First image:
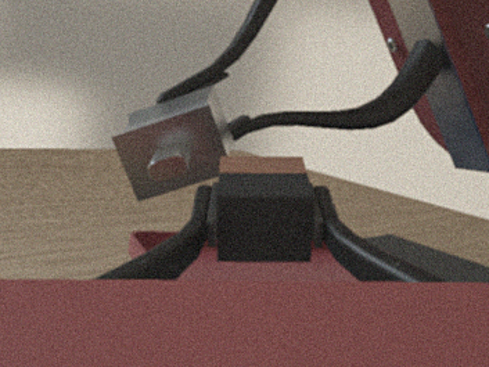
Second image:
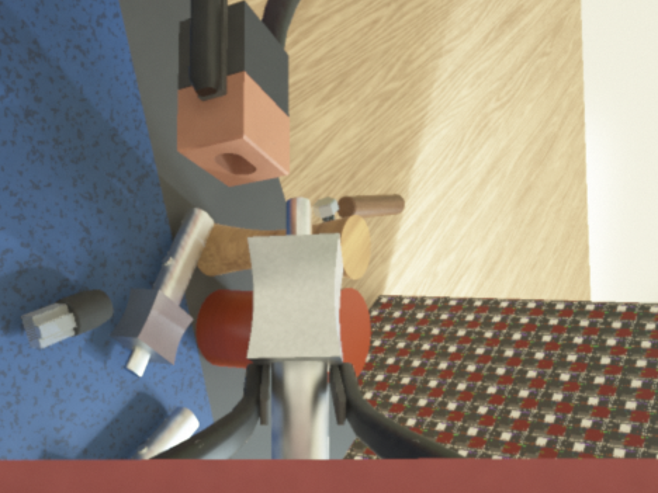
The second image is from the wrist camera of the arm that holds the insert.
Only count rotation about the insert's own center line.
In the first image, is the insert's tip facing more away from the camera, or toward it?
Toward
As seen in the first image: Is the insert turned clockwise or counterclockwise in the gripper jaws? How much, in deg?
Clockwise, 7°
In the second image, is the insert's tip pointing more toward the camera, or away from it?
Away
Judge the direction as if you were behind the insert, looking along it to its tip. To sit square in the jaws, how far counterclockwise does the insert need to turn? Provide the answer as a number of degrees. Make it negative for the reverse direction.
-7
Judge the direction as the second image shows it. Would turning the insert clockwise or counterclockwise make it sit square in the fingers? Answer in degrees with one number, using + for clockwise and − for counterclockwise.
7
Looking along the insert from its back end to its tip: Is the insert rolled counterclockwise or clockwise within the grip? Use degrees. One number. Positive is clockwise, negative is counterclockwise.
-7
